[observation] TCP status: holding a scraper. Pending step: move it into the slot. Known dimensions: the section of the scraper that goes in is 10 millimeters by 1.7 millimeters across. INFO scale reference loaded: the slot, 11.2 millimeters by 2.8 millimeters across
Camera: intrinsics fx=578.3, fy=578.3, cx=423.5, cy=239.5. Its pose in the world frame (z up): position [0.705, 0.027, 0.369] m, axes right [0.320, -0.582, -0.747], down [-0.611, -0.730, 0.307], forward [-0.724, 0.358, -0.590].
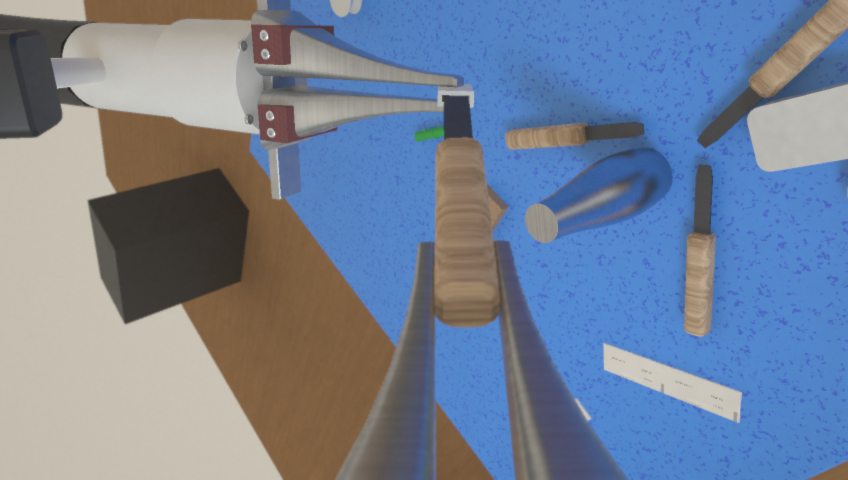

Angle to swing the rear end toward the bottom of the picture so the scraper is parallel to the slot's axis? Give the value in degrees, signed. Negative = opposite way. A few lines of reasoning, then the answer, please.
Tip at x=456, y=96
50 mm back along its center line: x=459, y=162
If it were straight, that would be at x=458, y=115
The difference has a component of 48.3 px toward the bottom of the picture
At about 3.12 px/mm, that's 48.3 / 3.12 = 15.5 mm
Its rear end leans asin(15.5 / 50) = 18° that way, so its tip points toward the top of the picture
So: -18
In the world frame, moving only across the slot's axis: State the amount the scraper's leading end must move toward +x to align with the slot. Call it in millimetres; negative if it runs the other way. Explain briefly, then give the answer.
Move to the right ≈ 0.1 mm, along [0.34, -0.60, -0.72]
Move toward the bottom of the picture ≈ 1.9 mm, along [-0.83, -0.56, 0.08]
x: 0.1 × 0.34 + 1.9 × -0.83 = -1.5 mm
So: -1.5
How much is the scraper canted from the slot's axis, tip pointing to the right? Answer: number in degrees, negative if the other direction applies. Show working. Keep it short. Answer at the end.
Tip at x=456, y=96
50 mm back along its center line: x=459, y=162
If it were straight, that would be at x=458, y=115
The difference has a component of 1.9 px to the right
At about 3.14 px/mm, that's 1.9 / 3.14 = 0.6 mm
Its rear end leans asin(0.6 / 50) = 1° that way, so its tip points to the left
So: -1
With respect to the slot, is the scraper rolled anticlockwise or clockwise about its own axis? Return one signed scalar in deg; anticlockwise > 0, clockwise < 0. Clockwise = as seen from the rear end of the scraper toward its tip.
2
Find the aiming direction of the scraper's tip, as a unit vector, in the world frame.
[-0.18, 0.72, -0.67]
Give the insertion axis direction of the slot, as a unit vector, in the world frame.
[-0.45, 0.57, -0.69]
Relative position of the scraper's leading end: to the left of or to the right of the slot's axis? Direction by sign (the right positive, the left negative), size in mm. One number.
-0.1
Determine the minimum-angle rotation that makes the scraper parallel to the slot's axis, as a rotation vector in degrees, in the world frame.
[-7, 10, 13]
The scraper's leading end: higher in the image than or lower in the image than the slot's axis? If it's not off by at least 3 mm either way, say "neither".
neither
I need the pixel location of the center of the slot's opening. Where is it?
x=455, y=99
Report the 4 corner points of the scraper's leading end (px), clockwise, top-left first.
x=446, y=95, x=465, y=95, x=465, y=97, x=446, y=97
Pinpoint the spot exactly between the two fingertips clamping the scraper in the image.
x=463, y=251
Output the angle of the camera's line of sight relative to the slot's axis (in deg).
7°
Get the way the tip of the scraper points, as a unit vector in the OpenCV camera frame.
[0.02, -0.63, 0.78]
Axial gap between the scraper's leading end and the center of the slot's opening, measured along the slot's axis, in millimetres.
Can't tell exactly when looking along the axis: about 0 to 13 mm. A look from the side would settle it.
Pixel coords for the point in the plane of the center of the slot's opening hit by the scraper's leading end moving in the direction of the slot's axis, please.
x=455, y=94
